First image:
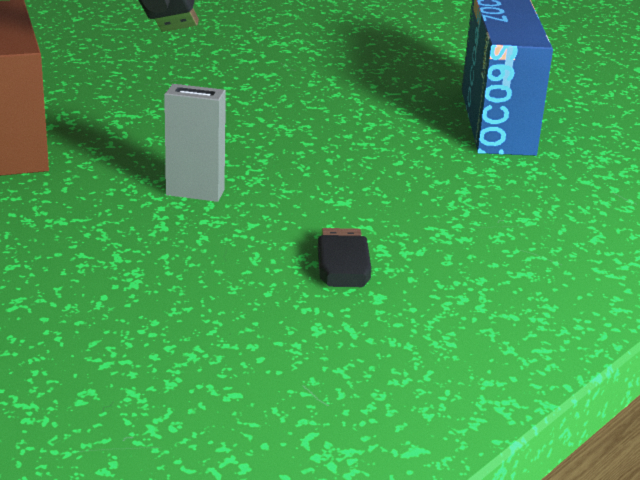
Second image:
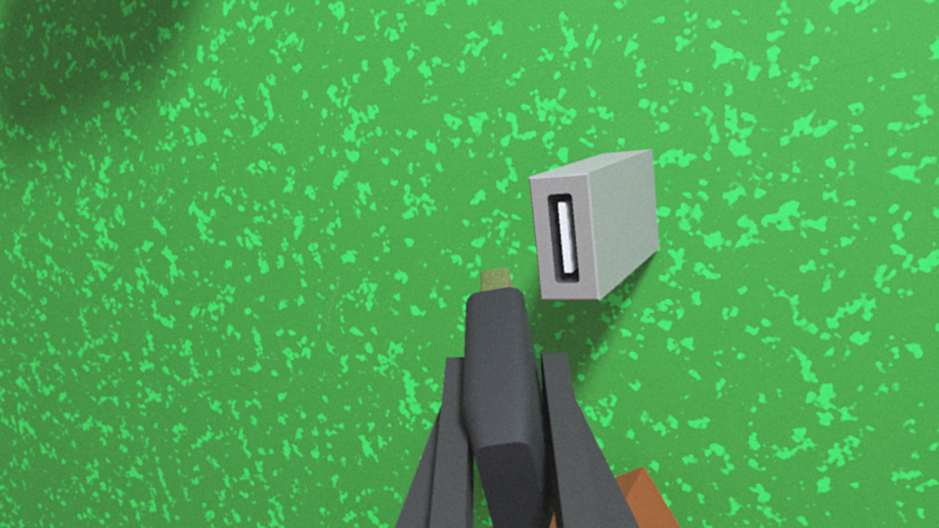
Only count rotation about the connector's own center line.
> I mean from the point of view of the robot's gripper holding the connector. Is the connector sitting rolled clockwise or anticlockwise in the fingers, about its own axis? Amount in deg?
8° anticlockwise
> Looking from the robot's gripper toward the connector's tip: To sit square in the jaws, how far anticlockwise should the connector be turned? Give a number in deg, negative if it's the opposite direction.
-8
